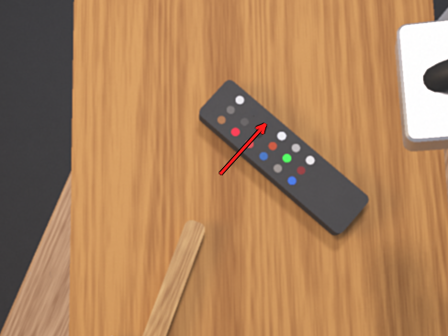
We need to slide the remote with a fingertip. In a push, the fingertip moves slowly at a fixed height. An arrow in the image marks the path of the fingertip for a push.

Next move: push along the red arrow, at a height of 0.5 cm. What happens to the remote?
It slides, and turns clockwise by about 30° (seen from above).
